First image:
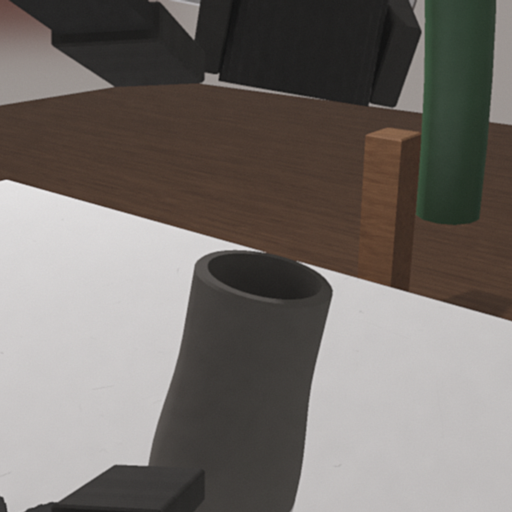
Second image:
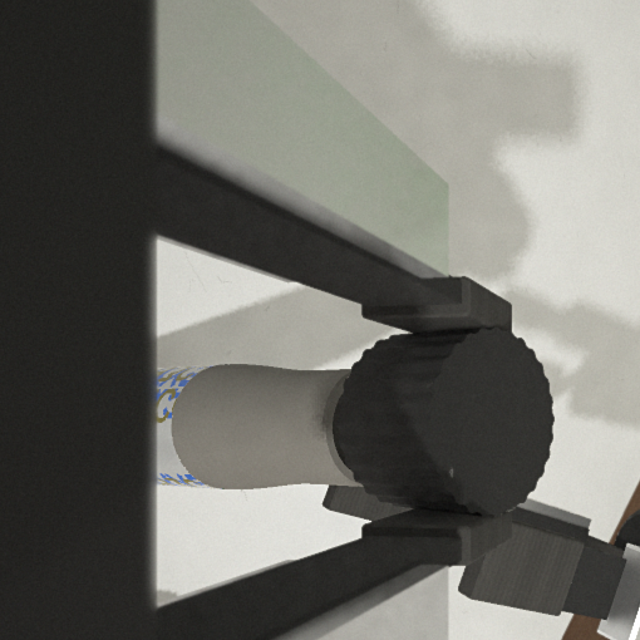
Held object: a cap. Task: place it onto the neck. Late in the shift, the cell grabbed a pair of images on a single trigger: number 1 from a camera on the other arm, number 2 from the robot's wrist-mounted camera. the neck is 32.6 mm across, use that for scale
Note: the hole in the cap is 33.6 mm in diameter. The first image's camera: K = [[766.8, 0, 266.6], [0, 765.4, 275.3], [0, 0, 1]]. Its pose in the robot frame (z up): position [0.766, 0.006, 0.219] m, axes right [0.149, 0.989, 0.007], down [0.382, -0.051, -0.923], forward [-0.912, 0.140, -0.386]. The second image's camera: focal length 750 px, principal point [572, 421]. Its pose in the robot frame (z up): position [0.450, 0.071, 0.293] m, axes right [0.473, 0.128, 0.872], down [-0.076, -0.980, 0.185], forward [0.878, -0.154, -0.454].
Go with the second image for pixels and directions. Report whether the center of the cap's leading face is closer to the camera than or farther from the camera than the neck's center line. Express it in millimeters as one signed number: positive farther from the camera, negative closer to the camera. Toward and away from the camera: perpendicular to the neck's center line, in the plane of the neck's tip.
-28
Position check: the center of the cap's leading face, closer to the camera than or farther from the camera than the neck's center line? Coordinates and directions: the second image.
Closer
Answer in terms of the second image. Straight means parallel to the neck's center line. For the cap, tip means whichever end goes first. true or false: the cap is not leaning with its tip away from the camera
false
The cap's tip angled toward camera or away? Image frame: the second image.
away
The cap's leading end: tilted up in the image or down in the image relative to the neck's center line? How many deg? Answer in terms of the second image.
Up, 1 deg
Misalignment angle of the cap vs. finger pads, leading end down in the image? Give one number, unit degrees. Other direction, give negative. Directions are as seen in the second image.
-1
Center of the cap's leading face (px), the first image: [293, 93]
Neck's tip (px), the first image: [264, 275]
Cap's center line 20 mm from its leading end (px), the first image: [307, 9]
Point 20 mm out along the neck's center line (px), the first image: [281, 192]
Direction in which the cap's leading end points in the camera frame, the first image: [-0.16, 0.96, 0.24]
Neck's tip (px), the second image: [369, 427]
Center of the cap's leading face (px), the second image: [408, 420]
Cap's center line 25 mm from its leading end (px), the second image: [495, 422]
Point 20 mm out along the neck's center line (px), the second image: [426, 427]
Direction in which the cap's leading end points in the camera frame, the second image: [-0.82, -0.02, 0.58]
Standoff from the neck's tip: 38 mm
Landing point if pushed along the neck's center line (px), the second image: [287, 420]
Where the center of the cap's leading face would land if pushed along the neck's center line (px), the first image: [264, 237]
